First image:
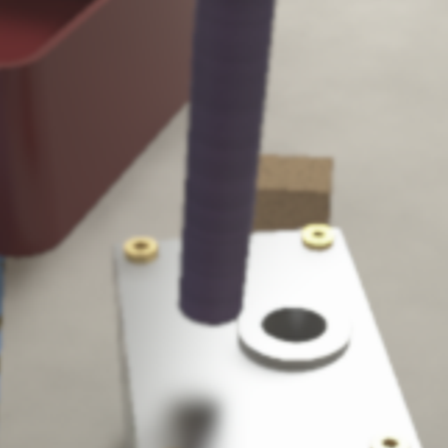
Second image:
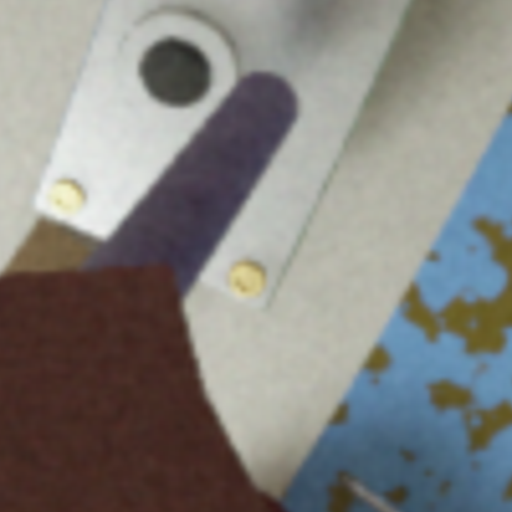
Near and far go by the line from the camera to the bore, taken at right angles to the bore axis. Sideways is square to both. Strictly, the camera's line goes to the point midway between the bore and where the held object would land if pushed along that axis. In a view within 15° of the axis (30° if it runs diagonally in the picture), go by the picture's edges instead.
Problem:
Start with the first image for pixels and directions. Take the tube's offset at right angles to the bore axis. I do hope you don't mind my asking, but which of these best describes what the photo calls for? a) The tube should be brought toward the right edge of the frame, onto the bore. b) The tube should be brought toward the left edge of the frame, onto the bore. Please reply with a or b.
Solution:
a
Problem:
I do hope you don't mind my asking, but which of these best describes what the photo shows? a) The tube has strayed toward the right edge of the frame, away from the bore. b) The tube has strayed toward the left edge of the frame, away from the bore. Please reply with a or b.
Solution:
b
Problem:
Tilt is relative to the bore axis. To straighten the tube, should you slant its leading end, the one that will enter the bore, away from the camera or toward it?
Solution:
toward
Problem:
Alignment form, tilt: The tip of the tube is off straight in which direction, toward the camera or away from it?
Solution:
The tip is off straight by 6° away from the camera.
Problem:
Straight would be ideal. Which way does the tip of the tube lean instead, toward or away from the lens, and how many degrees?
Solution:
Away from the lens, 6°
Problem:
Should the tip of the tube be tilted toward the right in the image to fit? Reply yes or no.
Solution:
yes
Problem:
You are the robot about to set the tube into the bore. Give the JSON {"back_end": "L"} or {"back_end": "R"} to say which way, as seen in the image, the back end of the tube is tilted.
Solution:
{"back_end": "R"}
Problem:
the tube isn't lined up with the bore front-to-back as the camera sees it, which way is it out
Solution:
forward, toward the camera
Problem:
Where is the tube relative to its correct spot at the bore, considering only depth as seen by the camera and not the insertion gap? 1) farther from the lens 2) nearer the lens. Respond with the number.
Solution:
2
